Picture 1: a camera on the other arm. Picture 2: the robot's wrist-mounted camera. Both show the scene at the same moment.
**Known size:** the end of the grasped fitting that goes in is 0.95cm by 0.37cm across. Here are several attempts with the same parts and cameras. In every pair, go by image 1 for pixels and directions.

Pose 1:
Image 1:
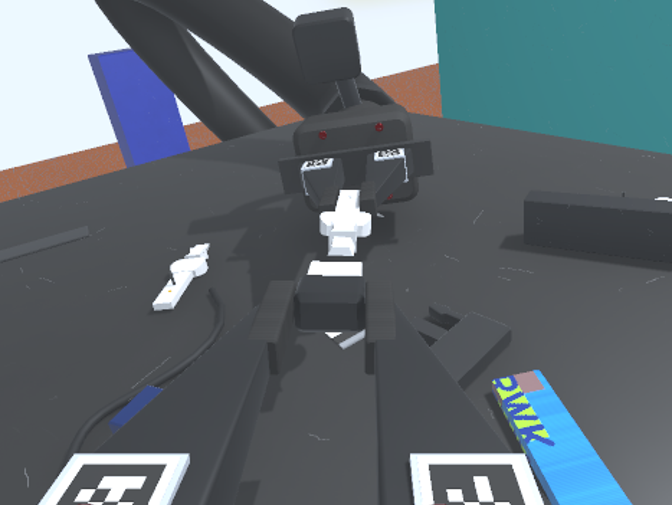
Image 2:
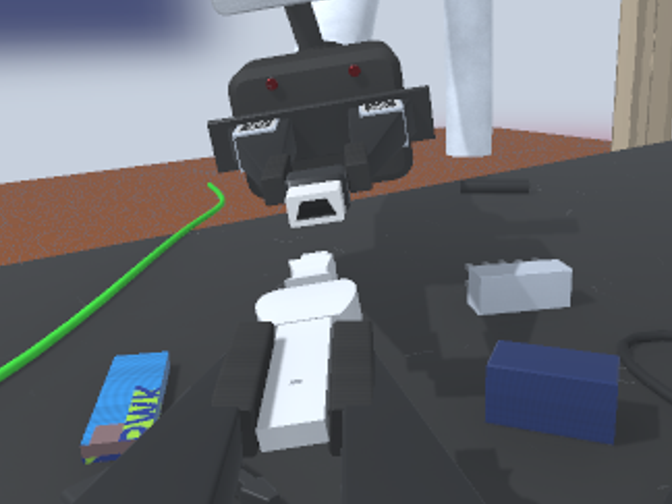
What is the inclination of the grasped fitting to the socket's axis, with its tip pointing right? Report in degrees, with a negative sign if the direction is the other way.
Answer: 0
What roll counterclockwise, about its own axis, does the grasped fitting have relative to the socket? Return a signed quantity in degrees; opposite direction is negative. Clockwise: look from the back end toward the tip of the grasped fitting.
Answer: 1
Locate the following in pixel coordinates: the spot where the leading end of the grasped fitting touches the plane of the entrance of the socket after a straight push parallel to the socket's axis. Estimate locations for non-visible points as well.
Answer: (333, 287)
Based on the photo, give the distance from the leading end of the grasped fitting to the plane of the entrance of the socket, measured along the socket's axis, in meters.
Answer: 0.0273

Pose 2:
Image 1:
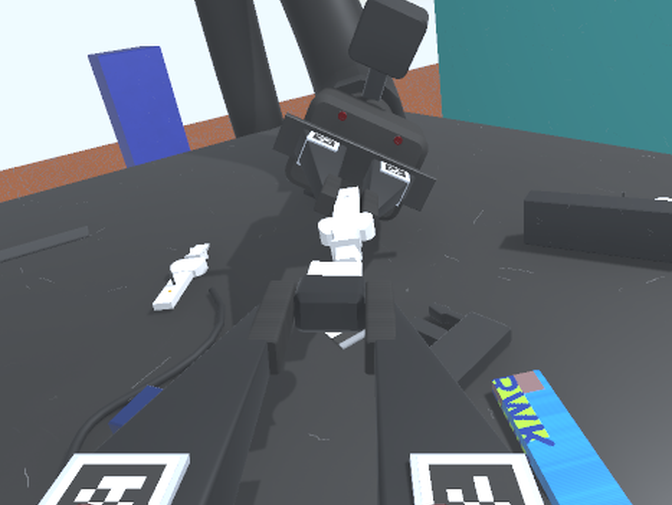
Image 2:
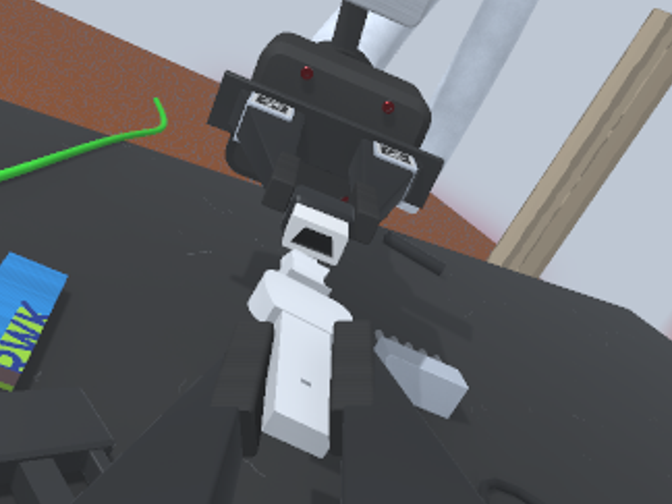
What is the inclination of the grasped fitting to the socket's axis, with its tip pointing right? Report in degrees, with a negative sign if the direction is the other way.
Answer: 4
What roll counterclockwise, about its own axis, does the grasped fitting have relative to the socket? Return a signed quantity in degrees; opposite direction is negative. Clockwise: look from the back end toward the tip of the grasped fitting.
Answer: -8
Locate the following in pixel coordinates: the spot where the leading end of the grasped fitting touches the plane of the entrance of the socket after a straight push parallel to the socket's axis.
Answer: (343, 279)
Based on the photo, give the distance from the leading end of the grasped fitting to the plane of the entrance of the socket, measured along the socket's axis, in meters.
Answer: 0.0115

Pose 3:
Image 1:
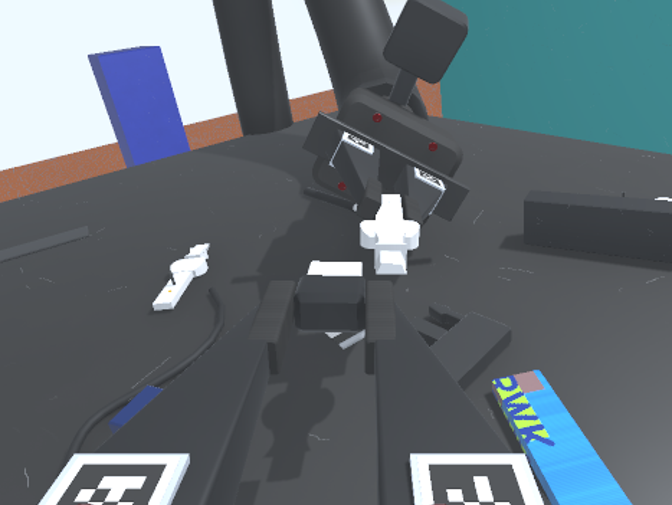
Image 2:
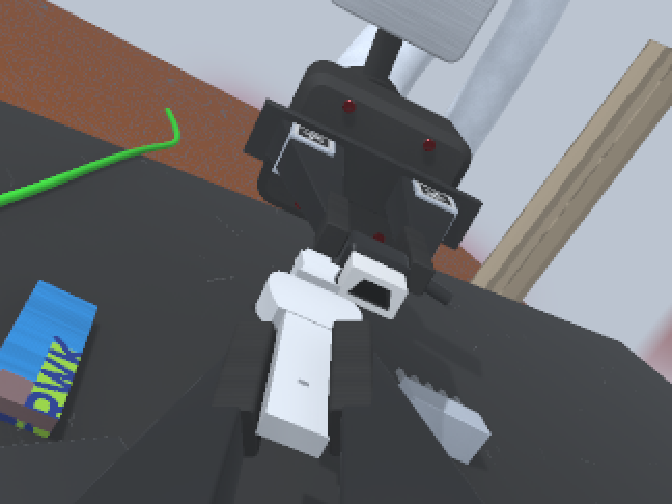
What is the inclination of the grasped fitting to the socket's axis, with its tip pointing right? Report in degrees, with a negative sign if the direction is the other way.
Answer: 0
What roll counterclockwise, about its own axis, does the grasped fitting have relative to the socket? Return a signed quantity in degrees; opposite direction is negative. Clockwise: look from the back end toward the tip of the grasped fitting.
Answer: 1
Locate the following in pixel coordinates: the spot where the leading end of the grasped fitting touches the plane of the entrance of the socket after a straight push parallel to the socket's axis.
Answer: (391, 269)
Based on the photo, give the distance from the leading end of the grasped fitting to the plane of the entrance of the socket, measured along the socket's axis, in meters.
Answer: 0.0001

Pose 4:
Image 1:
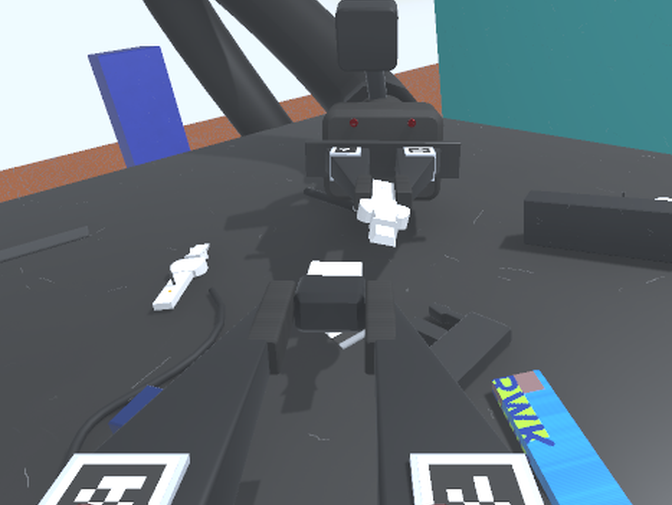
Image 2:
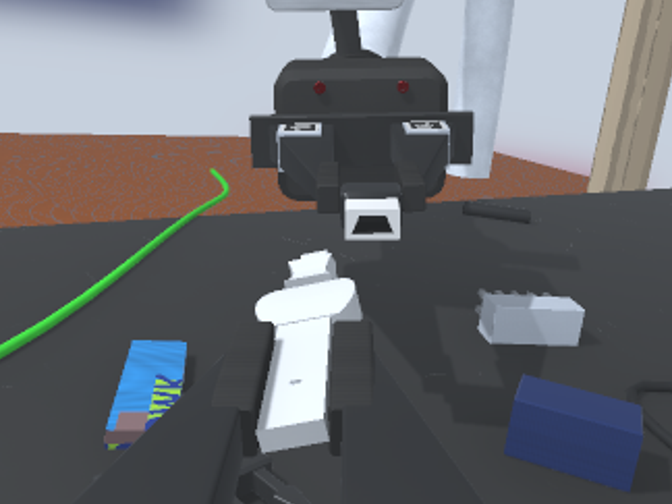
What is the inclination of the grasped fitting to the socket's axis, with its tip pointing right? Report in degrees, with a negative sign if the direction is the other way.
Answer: 0
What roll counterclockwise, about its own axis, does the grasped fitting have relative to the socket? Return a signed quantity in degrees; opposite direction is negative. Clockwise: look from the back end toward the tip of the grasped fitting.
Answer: 11
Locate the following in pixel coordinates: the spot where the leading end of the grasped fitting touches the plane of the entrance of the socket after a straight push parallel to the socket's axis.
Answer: (384, 273)
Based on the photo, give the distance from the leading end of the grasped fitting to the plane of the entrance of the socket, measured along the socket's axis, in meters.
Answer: 0.0265
